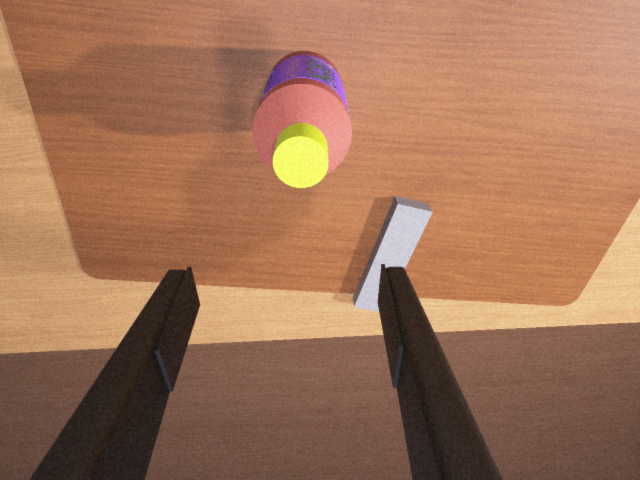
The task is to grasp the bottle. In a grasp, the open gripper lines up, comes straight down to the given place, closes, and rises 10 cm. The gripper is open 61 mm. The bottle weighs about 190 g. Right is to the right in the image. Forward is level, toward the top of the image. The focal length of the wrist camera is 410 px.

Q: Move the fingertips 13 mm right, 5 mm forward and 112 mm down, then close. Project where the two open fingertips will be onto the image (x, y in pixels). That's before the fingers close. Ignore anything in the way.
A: (266, 143) and (377, 142)

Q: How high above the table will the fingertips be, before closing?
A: 106 mm

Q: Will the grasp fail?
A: No.
